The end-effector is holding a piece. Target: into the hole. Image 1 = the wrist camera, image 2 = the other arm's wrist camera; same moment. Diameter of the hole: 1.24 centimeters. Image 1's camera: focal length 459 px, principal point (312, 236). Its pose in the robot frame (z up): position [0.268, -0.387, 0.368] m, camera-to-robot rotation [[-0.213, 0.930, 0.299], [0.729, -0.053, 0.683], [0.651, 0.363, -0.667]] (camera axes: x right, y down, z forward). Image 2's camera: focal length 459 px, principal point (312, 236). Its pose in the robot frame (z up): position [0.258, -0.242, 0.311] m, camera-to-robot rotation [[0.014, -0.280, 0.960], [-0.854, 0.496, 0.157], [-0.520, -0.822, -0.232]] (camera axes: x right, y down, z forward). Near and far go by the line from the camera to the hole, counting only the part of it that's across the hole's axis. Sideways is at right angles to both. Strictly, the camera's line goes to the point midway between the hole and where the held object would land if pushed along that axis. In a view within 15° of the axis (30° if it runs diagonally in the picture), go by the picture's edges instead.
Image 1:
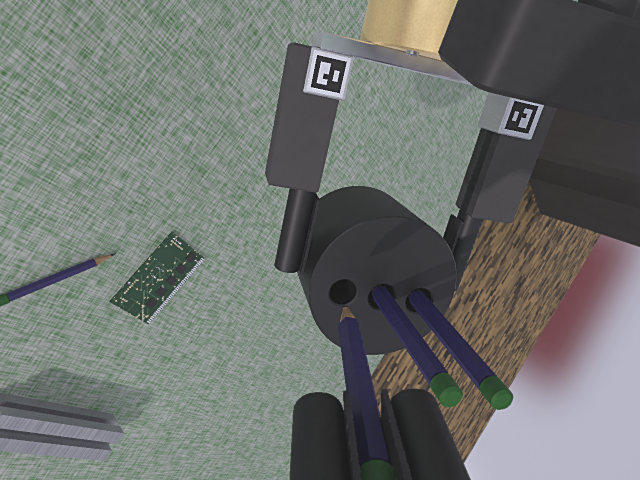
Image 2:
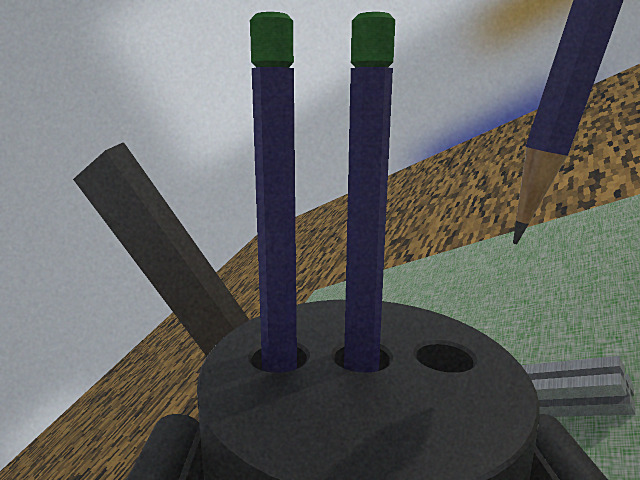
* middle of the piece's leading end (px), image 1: (345, 305)
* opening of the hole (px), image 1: (343, 292)
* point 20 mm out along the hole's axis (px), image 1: (355, 315)
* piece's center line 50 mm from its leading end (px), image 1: (358, 381)
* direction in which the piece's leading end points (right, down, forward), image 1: [-0.01, -0.27, 0.96]
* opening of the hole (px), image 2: (444, 355)
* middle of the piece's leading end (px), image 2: (515, 243)
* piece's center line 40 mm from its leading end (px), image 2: (593, 14)
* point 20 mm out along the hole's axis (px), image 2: (452, 271)
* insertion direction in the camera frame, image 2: [0.00, 0.96, 0.28]
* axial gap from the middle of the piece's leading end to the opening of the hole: 28.8 mm
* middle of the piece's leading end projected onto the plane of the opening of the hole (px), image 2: (497, 376)
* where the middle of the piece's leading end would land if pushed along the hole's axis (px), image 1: (329, 273)

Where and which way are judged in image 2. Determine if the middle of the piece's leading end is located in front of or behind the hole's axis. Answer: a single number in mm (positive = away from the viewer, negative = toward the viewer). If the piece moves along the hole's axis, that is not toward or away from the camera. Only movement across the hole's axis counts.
-4.8

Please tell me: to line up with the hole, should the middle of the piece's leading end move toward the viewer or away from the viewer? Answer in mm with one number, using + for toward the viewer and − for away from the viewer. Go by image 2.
-4.8

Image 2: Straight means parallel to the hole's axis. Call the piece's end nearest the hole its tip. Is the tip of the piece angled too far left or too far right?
Too far left

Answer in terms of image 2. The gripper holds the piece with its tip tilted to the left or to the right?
The tip is tilted to the left.

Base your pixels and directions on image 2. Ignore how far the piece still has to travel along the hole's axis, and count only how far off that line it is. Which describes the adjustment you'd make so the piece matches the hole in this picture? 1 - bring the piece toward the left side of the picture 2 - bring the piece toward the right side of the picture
1
